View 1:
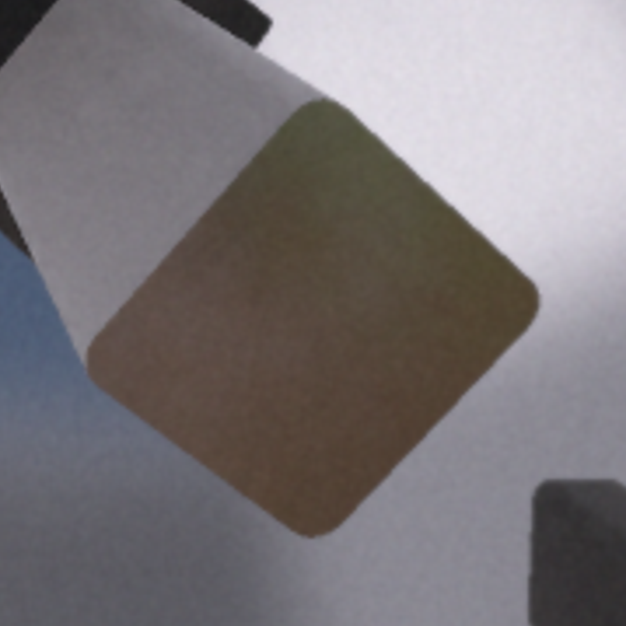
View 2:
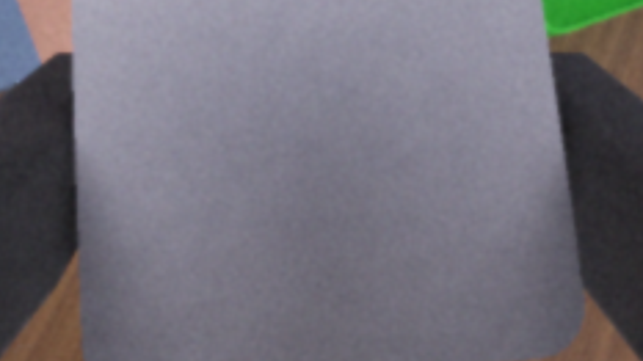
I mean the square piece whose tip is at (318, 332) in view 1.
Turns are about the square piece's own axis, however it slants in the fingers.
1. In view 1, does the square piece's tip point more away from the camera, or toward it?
Toward
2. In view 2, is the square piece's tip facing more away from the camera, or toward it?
Away
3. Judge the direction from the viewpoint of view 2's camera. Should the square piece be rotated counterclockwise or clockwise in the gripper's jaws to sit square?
Clockwise
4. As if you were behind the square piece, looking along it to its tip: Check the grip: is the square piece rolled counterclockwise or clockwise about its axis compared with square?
Counterclockwise
